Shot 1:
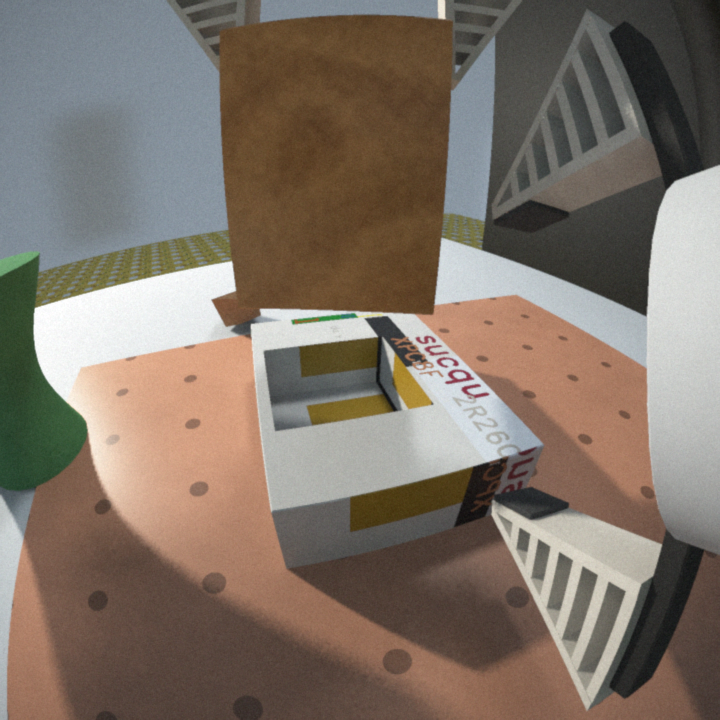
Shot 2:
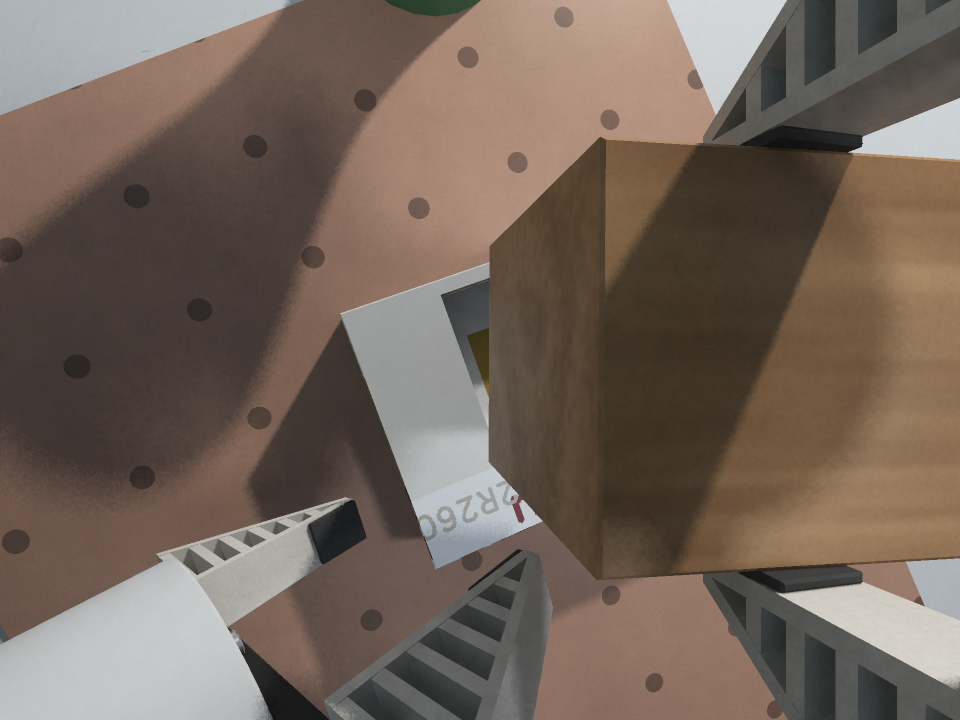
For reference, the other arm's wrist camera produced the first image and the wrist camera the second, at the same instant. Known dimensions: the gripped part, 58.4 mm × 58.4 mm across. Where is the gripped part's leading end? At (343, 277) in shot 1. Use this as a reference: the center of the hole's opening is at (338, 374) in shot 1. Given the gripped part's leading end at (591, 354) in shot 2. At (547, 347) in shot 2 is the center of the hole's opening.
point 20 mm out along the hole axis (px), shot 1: (338, 331)
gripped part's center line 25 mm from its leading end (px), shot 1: (343, 208)
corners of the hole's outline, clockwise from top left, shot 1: (263, 350), (382, 336), (434, 404), (274, 431)
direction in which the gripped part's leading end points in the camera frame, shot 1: [-0.01, 0.84, 0.54]
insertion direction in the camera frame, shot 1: [-0.02, 0.87, 0.50]
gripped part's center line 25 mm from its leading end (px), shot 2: (628, 355)
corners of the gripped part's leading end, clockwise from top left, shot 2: (489, 246), (689, 253), (687, 456), (488, 461)
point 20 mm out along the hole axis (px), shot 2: (567, 347)
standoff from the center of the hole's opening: 42.7 mm
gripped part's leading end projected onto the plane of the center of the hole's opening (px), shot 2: (542, 353)
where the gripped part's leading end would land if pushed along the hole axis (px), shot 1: (343, 377)

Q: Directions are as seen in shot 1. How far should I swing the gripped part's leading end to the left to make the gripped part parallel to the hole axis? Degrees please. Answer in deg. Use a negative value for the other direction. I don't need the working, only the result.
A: 0

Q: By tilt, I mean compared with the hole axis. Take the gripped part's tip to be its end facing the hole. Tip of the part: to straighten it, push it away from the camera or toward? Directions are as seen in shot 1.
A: Toward

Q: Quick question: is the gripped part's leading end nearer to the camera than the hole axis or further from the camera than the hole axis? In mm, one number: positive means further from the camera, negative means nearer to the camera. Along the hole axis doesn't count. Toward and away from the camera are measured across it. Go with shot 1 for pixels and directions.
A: -1.9

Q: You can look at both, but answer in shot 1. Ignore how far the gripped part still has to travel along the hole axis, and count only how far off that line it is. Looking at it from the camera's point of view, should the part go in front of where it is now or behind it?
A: behind

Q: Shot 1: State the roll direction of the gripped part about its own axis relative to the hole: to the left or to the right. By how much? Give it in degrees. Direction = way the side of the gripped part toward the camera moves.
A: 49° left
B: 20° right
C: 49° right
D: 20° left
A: D

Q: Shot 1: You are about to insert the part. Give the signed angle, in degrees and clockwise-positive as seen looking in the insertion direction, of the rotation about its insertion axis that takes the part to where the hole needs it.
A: -20°
